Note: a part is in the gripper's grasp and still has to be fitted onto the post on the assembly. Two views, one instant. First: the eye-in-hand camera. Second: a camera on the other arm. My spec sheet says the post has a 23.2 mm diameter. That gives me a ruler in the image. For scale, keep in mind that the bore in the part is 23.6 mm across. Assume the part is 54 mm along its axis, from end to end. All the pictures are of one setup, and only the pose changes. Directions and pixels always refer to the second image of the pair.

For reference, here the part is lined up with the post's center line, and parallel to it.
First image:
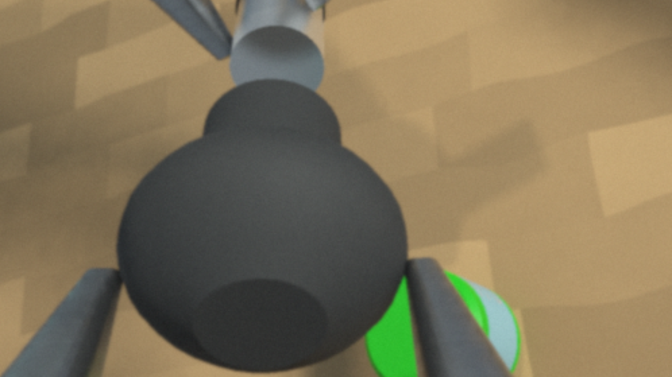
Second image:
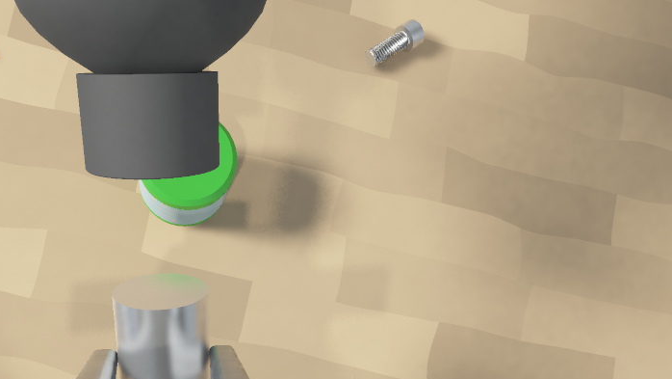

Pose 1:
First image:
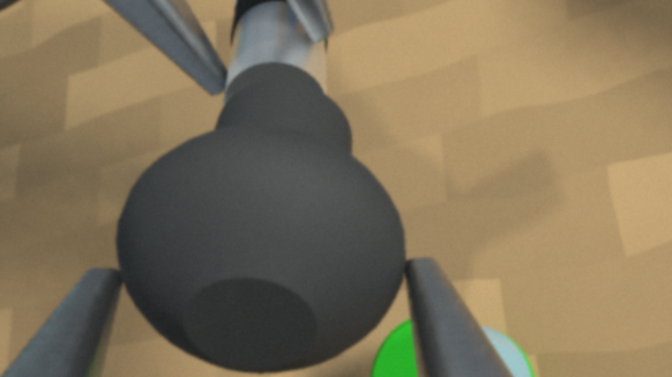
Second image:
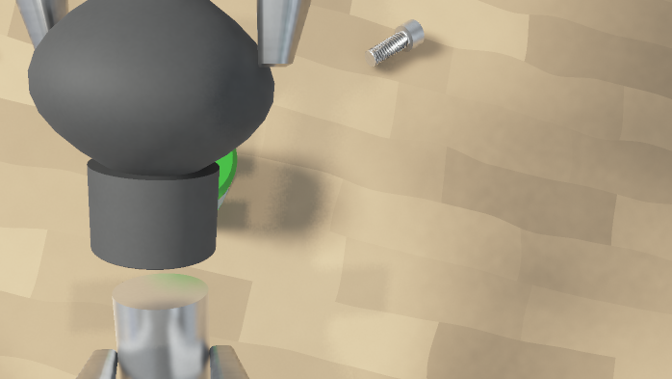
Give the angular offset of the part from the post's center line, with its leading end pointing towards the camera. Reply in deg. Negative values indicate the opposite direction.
-3
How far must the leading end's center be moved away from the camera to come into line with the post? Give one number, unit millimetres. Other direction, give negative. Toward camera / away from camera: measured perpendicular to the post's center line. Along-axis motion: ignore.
-2.5
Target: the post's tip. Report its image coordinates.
(160, 290)
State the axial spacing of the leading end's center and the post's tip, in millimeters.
10.4 mm
